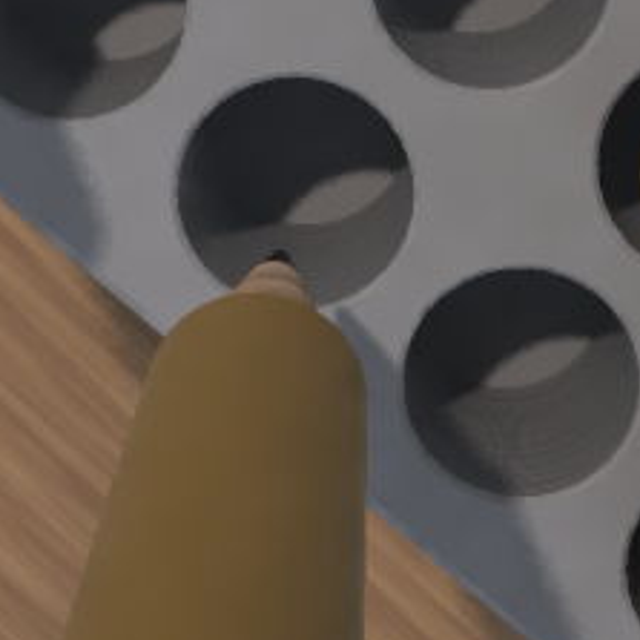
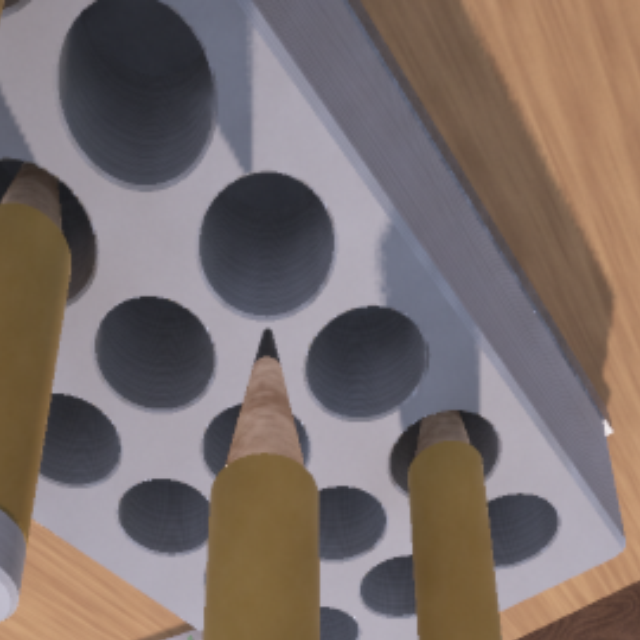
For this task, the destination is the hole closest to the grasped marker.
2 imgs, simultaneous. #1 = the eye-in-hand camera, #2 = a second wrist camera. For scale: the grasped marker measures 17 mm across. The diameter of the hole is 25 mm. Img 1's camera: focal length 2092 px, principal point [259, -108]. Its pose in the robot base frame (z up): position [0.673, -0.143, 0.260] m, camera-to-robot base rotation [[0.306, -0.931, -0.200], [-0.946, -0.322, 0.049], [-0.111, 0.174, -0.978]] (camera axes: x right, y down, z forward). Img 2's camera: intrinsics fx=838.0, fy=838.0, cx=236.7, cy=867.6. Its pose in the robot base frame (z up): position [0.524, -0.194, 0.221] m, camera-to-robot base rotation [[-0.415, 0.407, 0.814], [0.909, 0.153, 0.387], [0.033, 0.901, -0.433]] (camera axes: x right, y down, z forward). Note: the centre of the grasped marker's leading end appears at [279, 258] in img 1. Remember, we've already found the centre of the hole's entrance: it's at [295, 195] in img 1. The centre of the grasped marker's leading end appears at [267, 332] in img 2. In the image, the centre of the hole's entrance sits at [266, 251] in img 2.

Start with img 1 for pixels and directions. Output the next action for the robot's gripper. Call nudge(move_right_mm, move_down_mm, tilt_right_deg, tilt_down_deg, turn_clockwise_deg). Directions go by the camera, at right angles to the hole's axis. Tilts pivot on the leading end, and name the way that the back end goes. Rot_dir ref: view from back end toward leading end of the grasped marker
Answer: nudge(0.6, -0.3, 0, 0, 0)
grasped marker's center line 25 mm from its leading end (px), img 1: [265, 344]
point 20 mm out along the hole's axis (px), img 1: [286, 248]
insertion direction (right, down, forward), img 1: [0.06, -0.11, 0.99]
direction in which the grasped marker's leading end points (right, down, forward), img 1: [0.06, -0.11, 0.99]
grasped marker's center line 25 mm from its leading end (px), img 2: [265, 437]
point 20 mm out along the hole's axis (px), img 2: [264, 325]
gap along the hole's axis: 22.3 mm
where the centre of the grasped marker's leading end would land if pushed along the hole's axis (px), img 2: [269, 250]
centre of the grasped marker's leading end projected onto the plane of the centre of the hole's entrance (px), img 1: [289, 198]
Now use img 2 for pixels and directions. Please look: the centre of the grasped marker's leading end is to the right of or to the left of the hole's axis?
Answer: right
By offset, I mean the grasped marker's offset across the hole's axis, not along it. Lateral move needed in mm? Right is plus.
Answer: -0.6 mm
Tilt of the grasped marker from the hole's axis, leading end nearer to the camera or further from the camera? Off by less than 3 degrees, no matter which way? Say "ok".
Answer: ok
